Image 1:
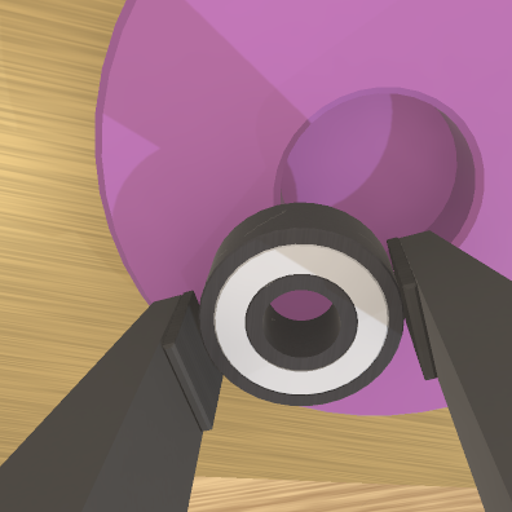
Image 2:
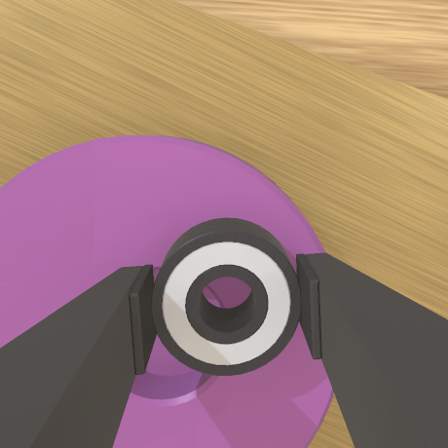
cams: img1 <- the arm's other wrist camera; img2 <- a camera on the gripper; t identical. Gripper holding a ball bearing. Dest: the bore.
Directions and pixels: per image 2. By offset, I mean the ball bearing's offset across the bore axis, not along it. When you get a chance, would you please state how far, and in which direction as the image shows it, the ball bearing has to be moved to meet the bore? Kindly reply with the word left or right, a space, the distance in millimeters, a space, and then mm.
left 12.2 mm
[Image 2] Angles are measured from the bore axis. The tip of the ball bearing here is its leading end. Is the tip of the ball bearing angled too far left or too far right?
Too far left
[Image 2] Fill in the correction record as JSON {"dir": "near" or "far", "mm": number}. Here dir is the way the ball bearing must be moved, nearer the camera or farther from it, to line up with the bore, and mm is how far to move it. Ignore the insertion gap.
{"dir": "far", "mm": 17.6}
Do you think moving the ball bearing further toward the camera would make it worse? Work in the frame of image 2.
Yes
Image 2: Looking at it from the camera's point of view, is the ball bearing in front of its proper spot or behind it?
front
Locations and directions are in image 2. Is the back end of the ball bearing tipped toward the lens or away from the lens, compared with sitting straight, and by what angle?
Away from the lens, 2°
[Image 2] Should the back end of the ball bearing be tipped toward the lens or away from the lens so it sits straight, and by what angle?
Toward the lens, 2°
